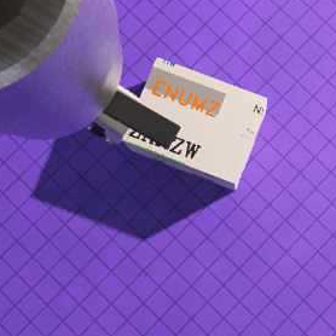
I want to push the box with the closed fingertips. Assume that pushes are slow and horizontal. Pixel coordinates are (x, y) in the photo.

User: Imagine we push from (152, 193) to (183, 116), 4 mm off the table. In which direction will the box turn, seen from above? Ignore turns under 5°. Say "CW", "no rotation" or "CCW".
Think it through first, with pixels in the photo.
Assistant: In the photo, it goes mostly up.
The center of mass is at (197, 125). Projected to the push's height, it's at (199, 130).
The push's line passes left of the center of mass.
Pushing up, left of the center of mass, turns it clockwise.
Answer: CW
